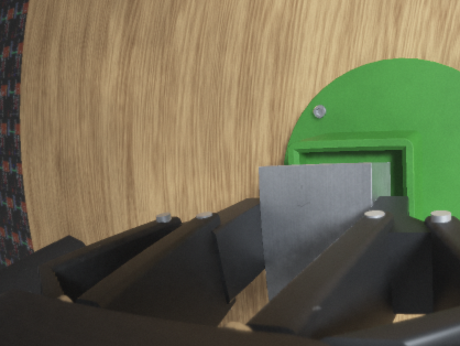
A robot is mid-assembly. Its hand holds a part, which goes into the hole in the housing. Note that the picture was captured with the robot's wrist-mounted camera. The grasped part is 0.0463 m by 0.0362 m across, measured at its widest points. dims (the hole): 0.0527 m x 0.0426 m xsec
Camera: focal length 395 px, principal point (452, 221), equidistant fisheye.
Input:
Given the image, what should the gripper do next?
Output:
Tilt the part's rear end 8° toward the bottom of the picture, pivoting on its leading end. Then guide it straight in.
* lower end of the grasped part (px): (343, 225)
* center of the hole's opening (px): (351, 216)
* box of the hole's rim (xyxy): [297, 150, 405, 277]
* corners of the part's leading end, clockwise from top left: (297, 164), (390, 162), (393, 286), (303, 283)
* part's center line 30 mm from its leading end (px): (315, 242)
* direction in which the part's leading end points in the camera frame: [0.02, -0.15, 0.99]
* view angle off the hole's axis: 22°
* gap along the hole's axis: 13.3 mm
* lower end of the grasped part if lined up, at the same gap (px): (342, 226)
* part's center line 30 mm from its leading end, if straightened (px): (318, 256)
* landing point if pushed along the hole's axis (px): (352, 215)
